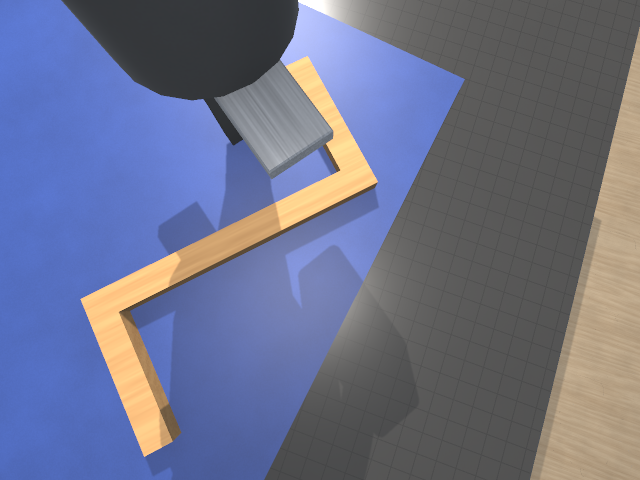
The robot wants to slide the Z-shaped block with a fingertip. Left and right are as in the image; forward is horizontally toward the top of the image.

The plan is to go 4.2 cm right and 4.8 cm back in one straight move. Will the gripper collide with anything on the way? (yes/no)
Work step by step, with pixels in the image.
Path of the gripper's tip: (244, 128) to (316, 210)
Height above the table: 0.5 cm to 0.5 cm
After 4.5 cm, a finger hits the Z-shaped block at (283, 200).
Answer: yes
